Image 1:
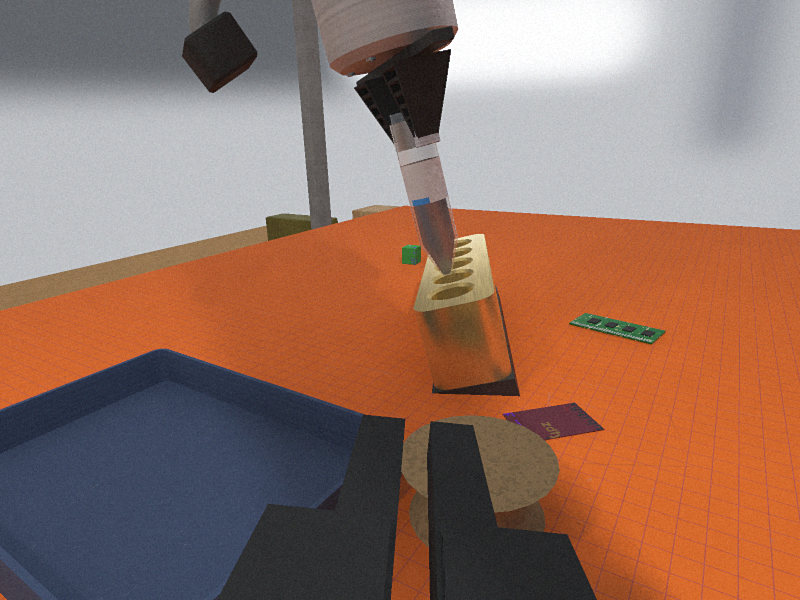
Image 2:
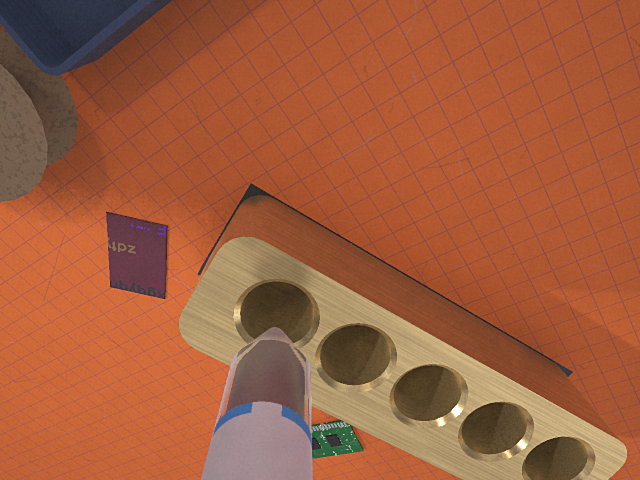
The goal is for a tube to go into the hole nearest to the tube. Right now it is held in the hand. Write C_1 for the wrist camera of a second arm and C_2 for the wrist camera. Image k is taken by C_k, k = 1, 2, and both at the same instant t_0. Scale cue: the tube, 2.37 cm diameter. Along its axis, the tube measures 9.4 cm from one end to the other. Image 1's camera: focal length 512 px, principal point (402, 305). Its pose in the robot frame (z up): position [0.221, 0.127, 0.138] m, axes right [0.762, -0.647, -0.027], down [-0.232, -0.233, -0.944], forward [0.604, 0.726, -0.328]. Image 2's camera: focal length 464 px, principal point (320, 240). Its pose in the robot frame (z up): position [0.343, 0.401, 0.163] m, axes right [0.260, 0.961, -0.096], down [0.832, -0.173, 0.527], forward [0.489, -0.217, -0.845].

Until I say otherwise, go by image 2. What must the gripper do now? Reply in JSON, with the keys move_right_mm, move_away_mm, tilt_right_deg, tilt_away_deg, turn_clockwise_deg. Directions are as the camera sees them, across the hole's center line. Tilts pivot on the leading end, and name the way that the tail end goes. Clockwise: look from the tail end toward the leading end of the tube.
{"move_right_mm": 0.0, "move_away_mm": 0.0, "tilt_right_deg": 0, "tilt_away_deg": 0, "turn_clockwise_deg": 0}
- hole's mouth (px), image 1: (451, 290)
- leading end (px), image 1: (447, 274)
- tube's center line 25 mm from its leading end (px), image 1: (437, 236)
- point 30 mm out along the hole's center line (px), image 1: (440, 245)
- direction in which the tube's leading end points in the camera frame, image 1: [0.25, 0.92, 0.29]
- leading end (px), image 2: (274, 334)
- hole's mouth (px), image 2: (276, 317)
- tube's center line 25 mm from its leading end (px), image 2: (269, 382)
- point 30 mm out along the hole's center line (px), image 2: (270, 369)
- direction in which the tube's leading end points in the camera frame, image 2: [-0.03, -0.35, 0.94]
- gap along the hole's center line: 11.2 mm
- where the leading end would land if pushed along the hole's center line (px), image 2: (276, 317)
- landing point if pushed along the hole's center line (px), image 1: (451, 290)
